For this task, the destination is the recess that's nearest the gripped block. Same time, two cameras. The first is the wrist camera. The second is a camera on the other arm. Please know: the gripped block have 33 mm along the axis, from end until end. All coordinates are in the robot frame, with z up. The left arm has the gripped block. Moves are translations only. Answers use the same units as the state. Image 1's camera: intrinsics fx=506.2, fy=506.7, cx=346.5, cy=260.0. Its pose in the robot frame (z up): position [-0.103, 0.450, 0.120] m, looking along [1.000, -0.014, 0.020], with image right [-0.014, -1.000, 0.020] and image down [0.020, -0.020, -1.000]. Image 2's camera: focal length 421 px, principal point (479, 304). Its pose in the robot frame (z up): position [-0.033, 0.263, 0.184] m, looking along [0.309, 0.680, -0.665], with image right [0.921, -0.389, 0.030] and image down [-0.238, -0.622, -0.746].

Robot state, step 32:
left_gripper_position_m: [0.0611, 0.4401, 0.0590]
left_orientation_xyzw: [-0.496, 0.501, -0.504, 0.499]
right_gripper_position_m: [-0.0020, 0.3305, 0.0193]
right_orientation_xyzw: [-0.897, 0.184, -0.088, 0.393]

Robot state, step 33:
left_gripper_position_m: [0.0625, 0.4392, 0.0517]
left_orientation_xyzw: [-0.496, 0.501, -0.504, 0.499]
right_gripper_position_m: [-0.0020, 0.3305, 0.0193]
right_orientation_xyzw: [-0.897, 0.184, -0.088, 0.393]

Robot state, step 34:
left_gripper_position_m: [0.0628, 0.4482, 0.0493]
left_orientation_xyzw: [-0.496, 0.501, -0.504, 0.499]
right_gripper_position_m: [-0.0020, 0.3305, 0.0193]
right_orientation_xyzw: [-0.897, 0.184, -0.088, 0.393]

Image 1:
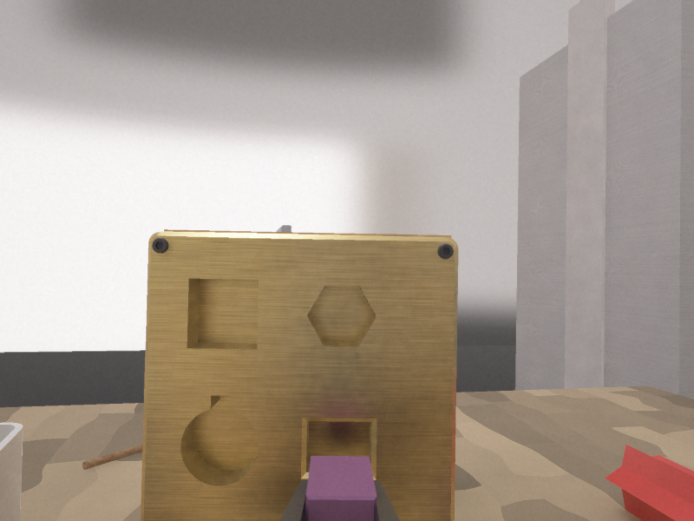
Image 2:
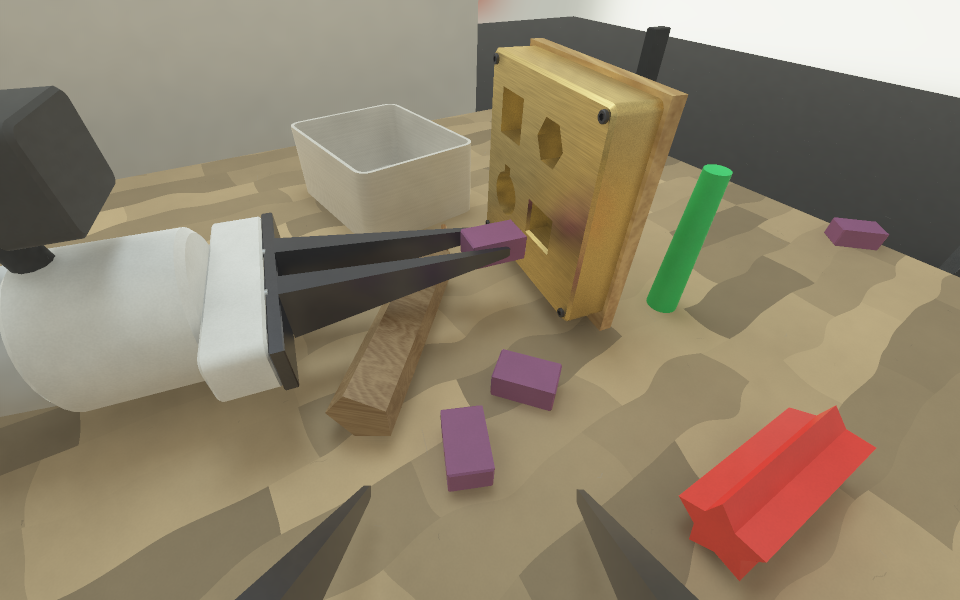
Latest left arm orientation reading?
[-0.496, 0.501, -0.504, 0.499]
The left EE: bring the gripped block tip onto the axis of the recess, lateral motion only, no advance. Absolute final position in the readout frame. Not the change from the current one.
[0.0628, 0.4485, 0.0546]
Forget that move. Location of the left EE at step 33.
[0.0625, 0.4392, 0.0517]
